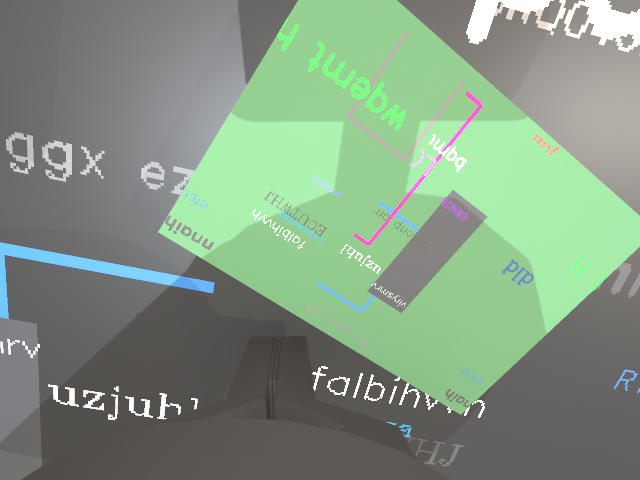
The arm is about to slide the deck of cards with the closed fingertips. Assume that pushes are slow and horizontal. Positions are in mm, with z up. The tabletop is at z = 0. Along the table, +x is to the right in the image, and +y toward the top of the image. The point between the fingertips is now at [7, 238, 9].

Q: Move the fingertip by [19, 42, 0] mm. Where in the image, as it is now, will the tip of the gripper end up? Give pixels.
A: [346, 234]

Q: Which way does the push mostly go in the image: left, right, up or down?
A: up

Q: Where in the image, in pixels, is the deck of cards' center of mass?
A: [401, 219]

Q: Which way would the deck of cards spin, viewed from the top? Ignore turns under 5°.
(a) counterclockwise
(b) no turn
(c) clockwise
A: c

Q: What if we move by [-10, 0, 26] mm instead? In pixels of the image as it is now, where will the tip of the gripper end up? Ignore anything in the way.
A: [228, 438]

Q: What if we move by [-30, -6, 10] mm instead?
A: [169, 409]

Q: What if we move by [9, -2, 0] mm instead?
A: [309, 371]

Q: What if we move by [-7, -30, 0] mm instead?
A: [262, 442]
